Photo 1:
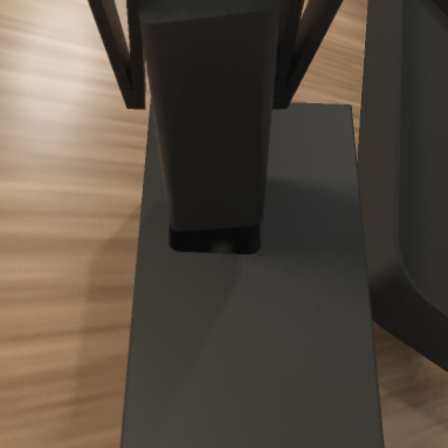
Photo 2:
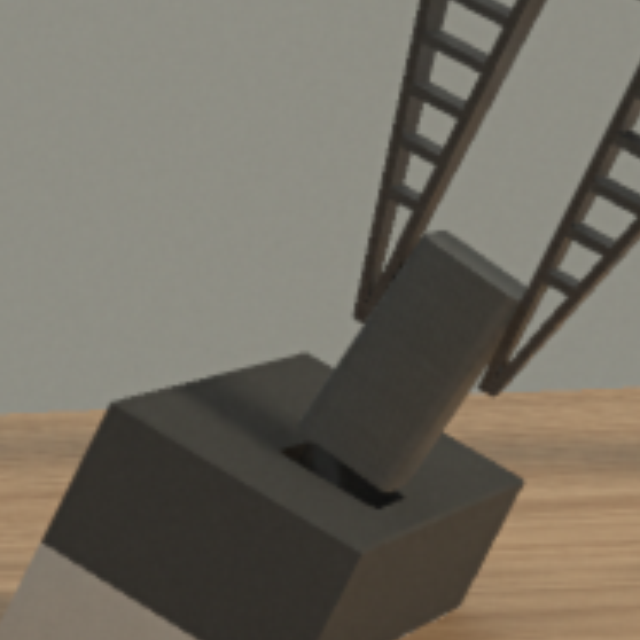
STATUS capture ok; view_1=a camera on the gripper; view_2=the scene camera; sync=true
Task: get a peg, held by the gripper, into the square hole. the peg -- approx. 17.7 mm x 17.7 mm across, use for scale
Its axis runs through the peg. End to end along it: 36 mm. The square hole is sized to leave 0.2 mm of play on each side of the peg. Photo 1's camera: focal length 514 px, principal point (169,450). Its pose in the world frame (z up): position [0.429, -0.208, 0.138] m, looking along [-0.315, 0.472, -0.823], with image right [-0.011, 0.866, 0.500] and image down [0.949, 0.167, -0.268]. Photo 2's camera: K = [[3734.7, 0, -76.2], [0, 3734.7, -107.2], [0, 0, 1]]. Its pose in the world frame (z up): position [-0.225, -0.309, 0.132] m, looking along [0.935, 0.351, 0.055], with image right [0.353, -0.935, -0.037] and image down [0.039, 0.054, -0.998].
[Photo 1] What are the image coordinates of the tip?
(215,191)
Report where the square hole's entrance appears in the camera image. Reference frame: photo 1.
(215,216)
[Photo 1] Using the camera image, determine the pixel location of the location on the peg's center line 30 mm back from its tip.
(209,22)
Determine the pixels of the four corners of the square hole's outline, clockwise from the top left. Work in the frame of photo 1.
(172,180), (259,183), (260,255), (167,251)
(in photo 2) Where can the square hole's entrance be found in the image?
(342,474)
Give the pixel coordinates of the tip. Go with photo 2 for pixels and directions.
(352,454)
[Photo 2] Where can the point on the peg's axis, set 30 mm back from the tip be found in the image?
(458,297)
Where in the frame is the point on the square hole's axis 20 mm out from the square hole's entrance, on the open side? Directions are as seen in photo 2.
(399,363)
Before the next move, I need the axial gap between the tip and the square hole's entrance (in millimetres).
4.2 mm
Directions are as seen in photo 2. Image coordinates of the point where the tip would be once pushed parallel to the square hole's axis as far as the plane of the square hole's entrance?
(340,477)
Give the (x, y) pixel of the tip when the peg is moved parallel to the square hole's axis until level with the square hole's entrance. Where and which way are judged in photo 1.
(213,208)
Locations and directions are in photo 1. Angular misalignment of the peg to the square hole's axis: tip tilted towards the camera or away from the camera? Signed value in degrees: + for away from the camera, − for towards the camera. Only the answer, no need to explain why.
3
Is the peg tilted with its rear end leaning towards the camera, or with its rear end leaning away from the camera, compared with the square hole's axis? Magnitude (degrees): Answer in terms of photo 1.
towards, 3°
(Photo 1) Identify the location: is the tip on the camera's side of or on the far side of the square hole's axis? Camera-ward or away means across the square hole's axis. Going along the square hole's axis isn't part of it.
far side
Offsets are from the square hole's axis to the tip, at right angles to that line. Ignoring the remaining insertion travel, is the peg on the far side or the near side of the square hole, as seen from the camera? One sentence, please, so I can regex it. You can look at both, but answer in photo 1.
It is on the far side.
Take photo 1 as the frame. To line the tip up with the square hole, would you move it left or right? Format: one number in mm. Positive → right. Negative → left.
0.5
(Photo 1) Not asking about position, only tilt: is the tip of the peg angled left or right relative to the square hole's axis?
right
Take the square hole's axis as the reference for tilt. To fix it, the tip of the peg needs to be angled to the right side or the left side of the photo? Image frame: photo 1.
It needs to be angled to the left side.
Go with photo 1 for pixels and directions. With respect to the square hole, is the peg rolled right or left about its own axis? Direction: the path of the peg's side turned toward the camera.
right
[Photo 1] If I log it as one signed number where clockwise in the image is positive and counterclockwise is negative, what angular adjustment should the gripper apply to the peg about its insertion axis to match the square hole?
3°
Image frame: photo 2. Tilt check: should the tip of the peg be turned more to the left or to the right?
right
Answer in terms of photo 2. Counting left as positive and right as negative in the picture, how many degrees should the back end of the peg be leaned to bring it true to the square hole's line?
7°
